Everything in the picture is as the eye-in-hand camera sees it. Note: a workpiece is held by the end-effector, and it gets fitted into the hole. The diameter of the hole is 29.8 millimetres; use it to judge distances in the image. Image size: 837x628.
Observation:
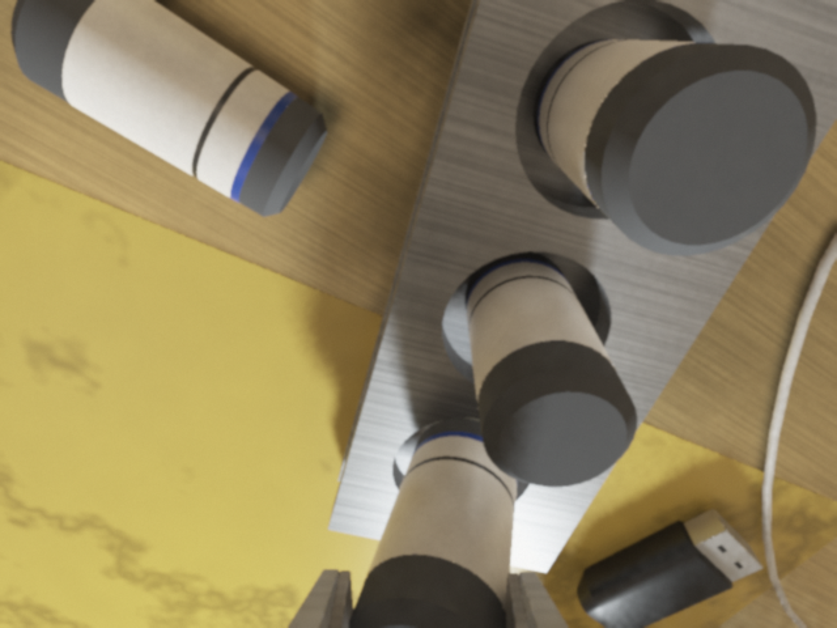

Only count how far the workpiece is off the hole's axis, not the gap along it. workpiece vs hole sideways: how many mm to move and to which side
1.1 mm, left
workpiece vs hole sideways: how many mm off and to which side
1.1 mm, right
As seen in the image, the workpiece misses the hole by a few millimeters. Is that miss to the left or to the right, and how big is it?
To the right, 1.1 mm
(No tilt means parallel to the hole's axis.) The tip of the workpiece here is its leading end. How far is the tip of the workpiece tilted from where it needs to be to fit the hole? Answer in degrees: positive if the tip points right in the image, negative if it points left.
+11°
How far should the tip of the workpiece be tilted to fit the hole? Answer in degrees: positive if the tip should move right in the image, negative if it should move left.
-11°
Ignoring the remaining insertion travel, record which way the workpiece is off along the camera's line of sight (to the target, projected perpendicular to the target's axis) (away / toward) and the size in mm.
Toward, 7.5 mm
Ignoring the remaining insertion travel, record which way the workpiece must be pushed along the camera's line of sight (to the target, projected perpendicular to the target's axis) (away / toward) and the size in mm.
Away, 7.5 mm
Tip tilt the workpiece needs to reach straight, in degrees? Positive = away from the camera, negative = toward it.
-8°
